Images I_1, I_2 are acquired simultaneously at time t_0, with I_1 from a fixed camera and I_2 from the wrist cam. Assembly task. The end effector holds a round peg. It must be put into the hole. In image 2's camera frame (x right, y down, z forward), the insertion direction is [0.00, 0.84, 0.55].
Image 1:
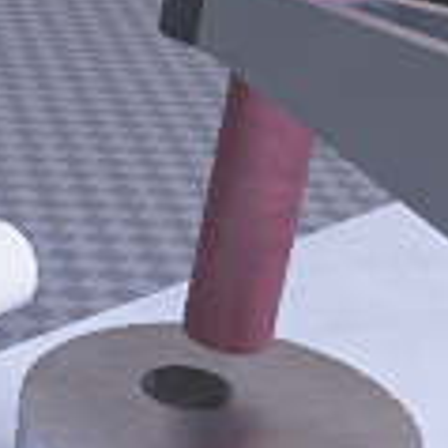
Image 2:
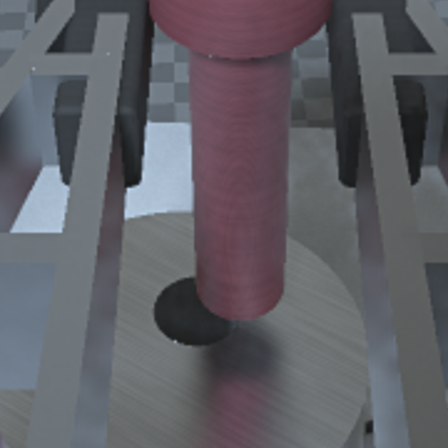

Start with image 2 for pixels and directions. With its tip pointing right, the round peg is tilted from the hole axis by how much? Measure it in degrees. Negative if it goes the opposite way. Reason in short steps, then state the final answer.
Tip at (240, 282)
50 mm back along its center line: (240, 25)
If it were straight, that would be at (242, 4)
The difference has a component of 2.4 px left
At about 8.08 px/mm, that's 2.4 / 8.08 = 0.3 mm
Its back end leans asin(0.3 / 50) = 0° that way
=> 0
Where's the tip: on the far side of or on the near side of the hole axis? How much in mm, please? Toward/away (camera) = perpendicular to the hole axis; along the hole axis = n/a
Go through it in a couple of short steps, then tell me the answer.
Image 2: tip at (240, 282), hole at (197, 310)
Image 1: tip at (226, 331), hole at (187, 387)
Let g be the gap along the axis, d the offset away from image 2's camera, and s the offset to the right in image 2
s ≈ 6.5 mm
In image 2 it looks 3.6 mm out along the axis: 0.65 g + 0.76 d - 0.02 s = 3.6
In image 1 it looks 4.6 mm across the axis (right is positive): -0.85 d + 0.53 s = 4.6
Solving: g = 7.3 mm, d = -1.4 mm
=> 1.4 mm to the near side
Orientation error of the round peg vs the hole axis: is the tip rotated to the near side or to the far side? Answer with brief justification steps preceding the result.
If it were straight, the round peg would be seen about 42° from end-on
It's seen about 37° from end-on
Its back end leans 42 - 37 = 5° to the near side, so its tip points to the far side
=> far side
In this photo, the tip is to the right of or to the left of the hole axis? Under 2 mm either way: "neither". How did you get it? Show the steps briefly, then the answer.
Tip at (240, 282), hole at (197, 310)
Gap along the axis ≈ 7.3 mm
Pushed straight in, it lands at (240, 316)
Its miss has a component of 42.8 px right
Scale that way ≈ 6.62 px/mm
Offset = 42.8 / 6.62 = 6.5 mm
=> right
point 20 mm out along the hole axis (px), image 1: (203, 259)
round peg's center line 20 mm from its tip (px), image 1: (252, 206)
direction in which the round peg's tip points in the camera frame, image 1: [-0.12, 0.93, 0.35]
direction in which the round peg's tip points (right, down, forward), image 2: [0.00, 0.79, 0.61]
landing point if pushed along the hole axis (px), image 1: (220, 377)
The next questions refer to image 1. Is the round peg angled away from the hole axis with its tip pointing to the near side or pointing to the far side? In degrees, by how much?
3 deg to the far side
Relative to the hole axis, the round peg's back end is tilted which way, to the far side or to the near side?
near side
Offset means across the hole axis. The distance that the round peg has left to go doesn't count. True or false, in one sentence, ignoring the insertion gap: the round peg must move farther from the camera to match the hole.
False, it must not move farther from the camera.
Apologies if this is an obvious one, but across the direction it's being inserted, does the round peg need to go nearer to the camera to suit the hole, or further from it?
nearer
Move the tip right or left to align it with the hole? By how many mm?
4.5 mm left
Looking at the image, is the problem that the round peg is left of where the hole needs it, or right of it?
It's right of it.
